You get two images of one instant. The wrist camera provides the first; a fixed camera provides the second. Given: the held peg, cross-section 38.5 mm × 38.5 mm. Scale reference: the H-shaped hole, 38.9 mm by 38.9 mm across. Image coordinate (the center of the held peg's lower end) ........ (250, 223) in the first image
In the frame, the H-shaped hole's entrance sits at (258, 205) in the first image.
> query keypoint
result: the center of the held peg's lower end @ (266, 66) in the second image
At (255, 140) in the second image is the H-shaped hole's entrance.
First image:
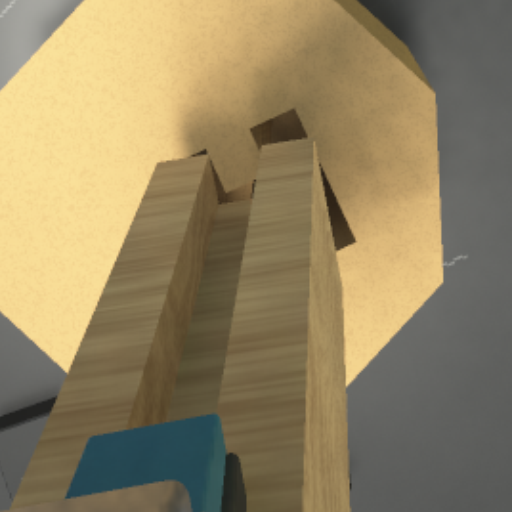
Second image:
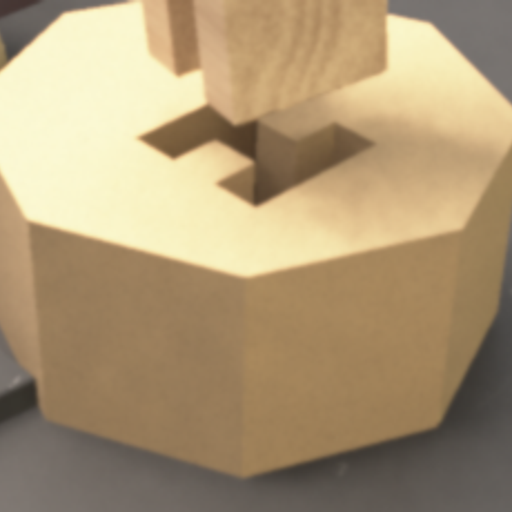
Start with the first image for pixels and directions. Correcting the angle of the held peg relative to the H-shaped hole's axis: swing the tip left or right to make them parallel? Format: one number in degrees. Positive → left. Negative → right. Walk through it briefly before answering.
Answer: Tip at (250, 223)
50 mm back along its center line: (228, 358)
If it were straight, that would be at (240, 336)
The difference has a component of 10.2 px left
At about 5.32 px/mm, that's 10.2 / 5.32 = 1.9 mm
Its tail end leans asin(1.9 / 50) = 2° that way, so its tip points right
Answer: 2
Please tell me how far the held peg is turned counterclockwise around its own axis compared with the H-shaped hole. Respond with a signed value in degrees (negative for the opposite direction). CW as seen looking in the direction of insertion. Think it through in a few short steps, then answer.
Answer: Across its tip, its midline runs from (178, 234) to (323, 211)
Matched to the H-shaped hole, that would run from (184, 251) to (317, 194)
So it's rolled about 14° clockwise
Answer: -14
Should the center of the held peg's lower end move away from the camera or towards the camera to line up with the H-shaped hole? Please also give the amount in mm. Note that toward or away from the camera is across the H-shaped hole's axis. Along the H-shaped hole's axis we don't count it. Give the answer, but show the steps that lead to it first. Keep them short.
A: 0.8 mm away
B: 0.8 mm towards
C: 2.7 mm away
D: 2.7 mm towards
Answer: The first image: tip at (250, 223), H-shaped hole at (258, 205)
The second image: tip at (266, 66), H-shaped hole at (255, 140)
Let g be the gap along the axis, d the offset away from the first image's camera, and s the offset to the right in the first image
s ≈ -1.6 mm
In the first image it looks 4.0 mm out along the axis: 0.38 g + 0.93 d + 0.01 s = 4.0
In the second image it looks 15.9 mm out along the axis: 0.86 g - 0.14 d - 0.49 s = 15.9
Solving: g = 17.1 mm, d = -2.7 mm
Answer: C
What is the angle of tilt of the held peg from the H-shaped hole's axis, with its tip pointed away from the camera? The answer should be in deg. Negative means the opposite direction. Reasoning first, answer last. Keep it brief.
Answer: If it were straight, the held peg would be seen about 23° from end-on
It's seen about 28° from end-on
Its tail end leans 28 - 23 = 5° away from the camera, so its tip points towards the camera
Answer: -5
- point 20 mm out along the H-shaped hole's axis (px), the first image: (256, 239)
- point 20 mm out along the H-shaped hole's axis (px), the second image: (257, 59)
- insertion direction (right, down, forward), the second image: [-0.04, 0.72, 0.70]
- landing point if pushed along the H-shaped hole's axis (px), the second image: (265, 135)
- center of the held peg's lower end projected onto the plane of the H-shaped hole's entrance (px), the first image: (253, 195)
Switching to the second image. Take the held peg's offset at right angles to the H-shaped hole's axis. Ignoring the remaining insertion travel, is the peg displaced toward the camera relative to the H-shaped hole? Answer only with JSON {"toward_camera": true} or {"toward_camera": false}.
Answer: {"toward_camera": false}
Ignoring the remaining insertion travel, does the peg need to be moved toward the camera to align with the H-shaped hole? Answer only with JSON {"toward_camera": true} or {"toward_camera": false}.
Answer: {"toward_camera": true}
